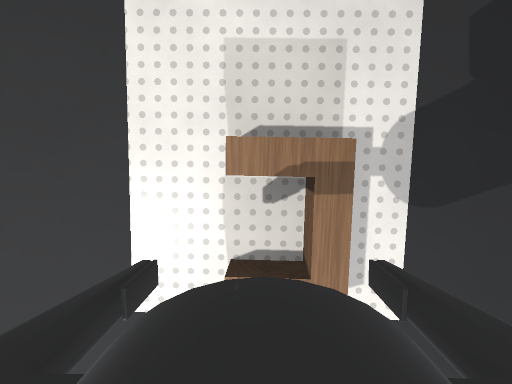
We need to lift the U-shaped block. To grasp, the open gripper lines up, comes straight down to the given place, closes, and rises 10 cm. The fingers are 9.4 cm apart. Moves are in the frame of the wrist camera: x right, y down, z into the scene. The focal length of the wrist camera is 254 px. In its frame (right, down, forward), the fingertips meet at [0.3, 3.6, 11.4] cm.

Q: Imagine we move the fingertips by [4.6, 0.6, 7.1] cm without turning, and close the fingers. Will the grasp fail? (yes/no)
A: no
